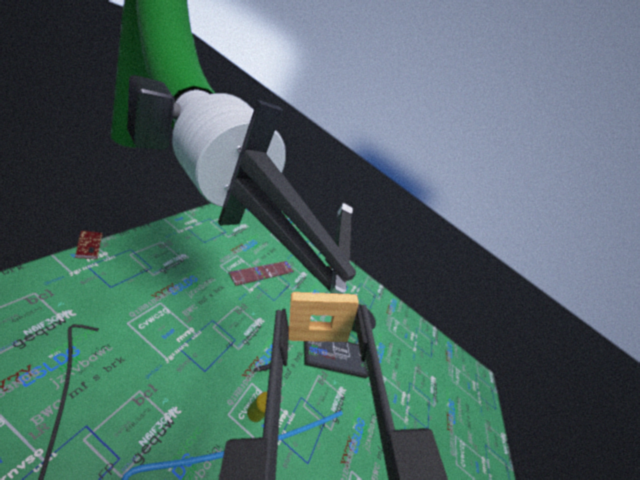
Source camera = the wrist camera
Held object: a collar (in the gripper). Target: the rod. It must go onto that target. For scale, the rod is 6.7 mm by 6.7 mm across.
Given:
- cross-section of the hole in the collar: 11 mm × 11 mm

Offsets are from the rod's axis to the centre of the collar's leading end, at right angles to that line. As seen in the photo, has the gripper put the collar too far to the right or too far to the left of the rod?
It has put it too far to the left.
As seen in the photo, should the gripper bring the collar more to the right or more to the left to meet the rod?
It should bring it more to the right.
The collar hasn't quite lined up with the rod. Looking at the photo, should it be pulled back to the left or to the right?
It should be pulled back to the right.
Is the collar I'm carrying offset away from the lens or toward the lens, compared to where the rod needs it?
It's offset toward the lens.
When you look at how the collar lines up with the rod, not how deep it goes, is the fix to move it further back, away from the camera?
Yes
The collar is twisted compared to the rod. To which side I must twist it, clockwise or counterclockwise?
Clockwise
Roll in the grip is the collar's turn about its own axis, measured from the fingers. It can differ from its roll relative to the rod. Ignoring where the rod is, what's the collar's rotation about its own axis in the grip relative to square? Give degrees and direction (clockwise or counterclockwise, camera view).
8° clockwise
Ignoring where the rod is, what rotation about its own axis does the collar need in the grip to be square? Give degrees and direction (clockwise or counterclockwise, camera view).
8° counterclockwise
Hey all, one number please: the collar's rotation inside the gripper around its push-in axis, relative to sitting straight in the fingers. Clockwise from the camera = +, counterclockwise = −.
8°
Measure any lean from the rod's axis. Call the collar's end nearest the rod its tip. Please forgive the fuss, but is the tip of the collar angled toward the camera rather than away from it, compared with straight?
Yes
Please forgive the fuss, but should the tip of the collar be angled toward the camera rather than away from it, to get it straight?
No
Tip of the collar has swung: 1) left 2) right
1
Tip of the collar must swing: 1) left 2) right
2
